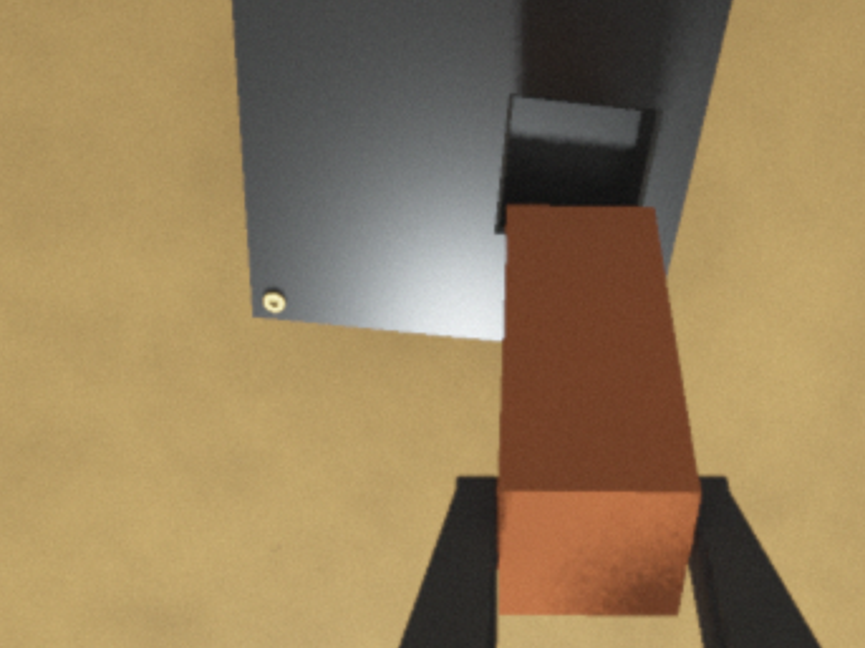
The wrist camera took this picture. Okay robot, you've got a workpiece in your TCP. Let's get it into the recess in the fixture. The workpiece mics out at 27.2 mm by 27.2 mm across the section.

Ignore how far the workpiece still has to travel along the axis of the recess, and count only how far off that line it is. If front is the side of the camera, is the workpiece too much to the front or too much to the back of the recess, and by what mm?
Too much to the back, 5 mm.

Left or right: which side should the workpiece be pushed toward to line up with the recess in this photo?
right

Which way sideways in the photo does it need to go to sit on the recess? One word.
right

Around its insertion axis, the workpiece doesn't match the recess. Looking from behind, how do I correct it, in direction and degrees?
Clockwise by 6°

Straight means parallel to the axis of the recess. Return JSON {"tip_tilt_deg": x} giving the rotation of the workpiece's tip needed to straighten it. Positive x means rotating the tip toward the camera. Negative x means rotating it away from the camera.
{"tip_tilt_deg": -3}

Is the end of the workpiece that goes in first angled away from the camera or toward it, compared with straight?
toward
